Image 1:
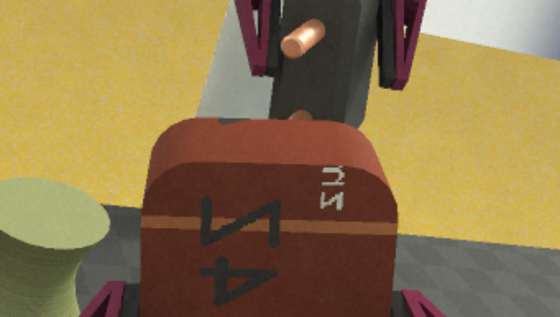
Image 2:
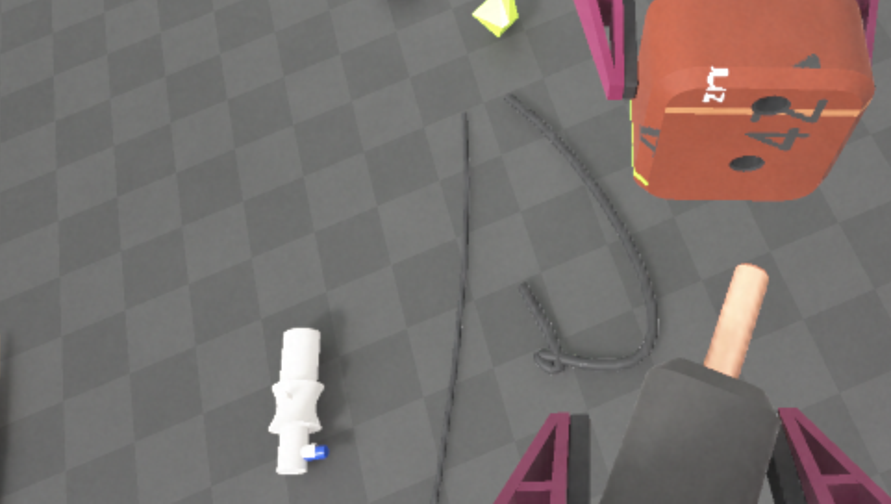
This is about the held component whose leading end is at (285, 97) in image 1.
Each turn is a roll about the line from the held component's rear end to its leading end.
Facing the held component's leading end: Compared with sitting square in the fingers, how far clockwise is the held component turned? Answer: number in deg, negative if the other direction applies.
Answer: 0.3
